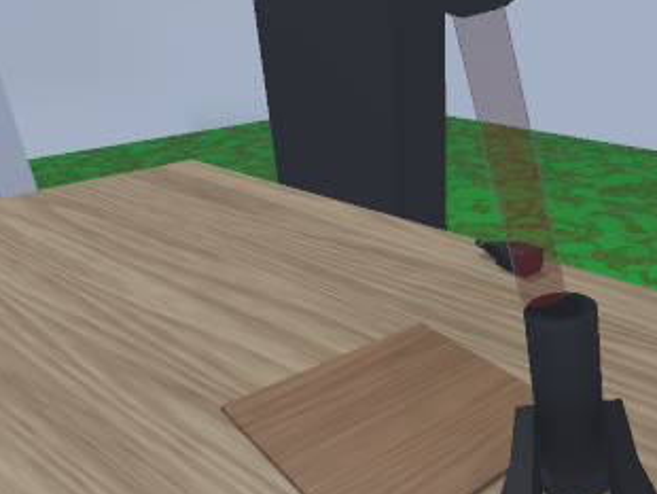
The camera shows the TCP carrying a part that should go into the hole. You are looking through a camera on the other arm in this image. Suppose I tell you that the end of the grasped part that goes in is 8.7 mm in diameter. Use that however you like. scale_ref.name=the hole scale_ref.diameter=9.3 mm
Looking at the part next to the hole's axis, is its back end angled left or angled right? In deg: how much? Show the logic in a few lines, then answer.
Tip at (543, 299)
30 mm back along its center line: (507, 139)
If it were straight, that would be at (528, 138)
The difference has a component of 21.2 px left
At about 5.84 px/mm, that's 21.2 / 5.84 = 3.6 mm
Its back end leans asin(3.6 / 30) = 7° that way, so its tip points right
Answer: left, 7 degrees
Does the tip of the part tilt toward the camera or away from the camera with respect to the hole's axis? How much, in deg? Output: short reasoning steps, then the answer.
If it were straight, the part would be seen about 65° from end-on
It's seen about 72° from end-on
Its back end leans 72 - 65 = 7° away from the camera, so its tip points toward the camera
Answer: toward, 7 degrees
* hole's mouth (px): (560, 306)
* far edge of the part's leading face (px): (543, 292)
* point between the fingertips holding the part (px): (487, 11)
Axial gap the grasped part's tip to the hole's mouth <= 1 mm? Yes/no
yes
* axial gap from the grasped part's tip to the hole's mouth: 0.8 mm
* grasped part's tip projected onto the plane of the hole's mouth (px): (544, 302)
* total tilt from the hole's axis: 10 degrees
